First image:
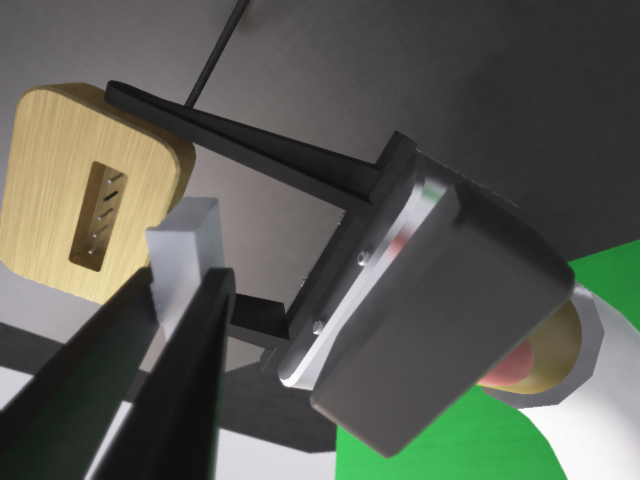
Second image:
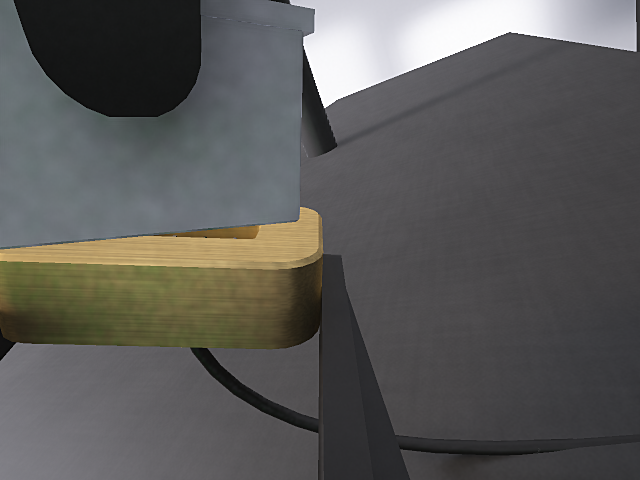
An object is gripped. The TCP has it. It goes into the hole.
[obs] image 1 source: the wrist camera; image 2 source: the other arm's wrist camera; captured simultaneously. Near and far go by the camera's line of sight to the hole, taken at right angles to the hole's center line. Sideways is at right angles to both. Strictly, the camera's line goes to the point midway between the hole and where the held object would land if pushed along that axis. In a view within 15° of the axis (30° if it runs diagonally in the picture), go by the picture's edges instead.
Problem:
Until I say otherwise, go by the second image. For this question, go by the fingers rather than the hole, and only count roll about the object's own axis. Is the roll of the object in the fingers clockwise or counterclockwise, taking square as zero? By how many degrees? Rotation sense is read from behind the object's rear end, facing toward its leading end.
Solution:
1° clockwise
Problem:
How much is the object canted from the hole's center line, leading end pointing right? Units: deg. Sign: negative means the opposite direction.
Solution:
0
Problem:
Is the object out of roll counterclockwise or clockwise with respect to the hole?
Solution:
counterclockwise
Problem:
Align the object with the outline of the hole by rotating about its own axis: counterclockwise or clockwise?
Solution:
clockwise
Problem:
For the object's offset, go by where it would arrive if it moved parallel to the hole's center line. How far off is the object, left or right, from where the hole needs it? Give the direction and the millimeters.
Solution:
3.7 mm left
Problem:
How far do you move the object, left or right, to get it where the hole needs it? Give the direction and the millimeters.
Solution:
3.7 mm right
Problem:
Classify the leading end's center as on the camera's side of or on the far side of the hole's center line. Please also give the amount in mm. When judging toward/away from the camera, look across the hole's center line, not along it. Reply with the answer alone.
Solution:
32.5 mm to the camera's side
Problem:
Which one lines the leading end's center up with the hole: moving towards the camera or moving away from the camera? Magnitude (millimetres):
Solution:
32.5 mm away
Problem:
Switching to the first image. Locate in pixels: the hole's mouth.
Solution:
[96, 220]
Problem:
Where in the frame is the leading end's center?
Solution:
[207, 256]
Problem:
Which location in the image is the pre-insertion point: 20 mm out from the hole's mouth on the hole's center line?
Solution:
[49, 255]
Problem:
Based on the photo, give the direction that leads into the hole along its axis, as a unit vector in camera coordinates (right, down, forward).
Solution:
[-0.04, -0.46, 0.89]
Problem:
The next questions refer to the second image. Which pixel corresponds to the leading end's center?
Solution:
[143, 224]
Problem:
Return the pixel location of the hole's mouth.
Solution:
[173, 229]
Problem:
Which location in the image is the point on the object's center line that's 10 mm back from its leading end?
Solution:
[130, 126]
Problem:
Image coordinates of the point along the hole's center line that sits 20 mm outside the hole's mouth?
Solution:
[162, 122]
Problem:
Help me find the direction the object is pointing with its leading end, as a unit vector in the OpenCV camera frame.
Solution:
[-0.04, 0.94, 0.34]
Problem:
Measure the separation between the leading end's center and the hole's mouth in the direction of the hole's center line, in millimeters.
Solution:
10.7
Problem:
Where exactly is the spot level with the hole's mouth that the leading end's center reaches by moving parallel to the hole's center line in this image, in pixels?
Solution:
[155, 312]
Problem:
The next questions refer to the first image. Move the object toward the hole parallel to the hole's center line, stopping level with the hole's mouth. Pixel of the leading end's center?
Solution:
[217, 238]
